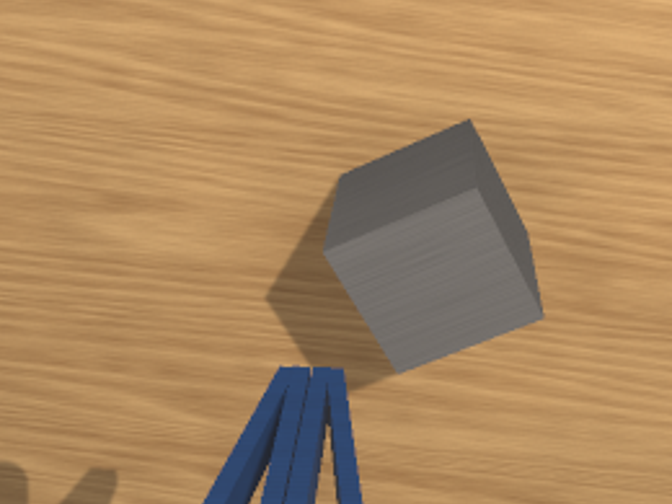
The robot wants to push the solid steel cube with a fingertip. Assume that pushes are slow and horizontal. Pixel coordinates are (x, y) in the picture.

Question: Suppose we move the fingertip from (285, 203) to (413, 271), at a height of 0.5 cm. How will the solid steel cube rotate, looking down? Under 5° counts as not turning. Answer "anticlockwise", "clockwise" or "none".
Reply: anticlockwise
